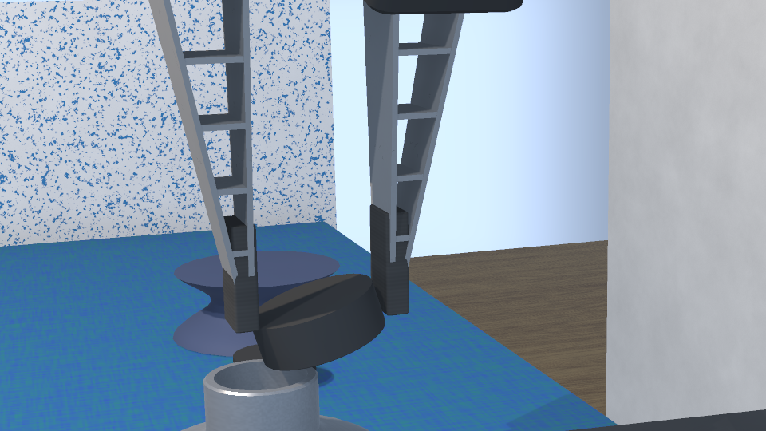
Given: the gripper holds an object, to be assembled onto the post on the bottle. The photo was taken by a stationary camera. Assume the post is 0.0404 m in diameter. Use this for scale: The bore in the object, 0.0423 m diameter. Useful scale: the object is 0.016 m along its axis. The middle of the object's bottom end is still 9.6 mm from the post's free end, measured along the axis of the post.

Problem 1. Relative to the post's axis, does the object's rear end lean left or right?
left
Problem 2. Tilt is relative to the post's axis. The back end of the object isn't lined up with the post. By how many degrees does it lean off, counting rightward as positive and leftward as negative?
-16.4°
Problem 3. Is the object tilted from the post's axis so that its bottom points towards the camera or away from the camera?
away
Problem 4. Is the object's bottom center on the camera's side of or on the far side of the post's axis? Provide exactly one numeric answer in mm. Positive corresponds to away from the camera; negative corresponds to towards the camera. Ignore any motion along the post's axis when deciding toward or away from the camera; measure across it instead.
6
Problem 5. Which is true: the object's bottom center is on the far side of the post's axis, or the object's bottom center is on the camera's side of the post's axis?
far side
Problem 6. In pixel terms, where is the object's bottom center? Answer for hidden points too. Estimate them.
x=324, y=341
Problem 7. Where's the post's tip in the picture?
x=260, y=375
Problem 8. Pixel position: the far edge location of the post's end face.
x=261, y=359
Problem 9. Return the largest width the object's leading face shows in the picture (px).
128 px
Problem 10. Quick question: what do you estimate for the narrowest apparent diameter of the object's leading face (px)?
41 px
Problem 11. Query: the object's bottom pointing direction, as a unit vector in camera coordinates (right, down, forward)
[0.30, 0.92, 0.24]
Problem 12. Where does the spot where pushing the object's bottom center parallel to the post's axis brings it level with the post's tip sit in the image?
x=325, y=366
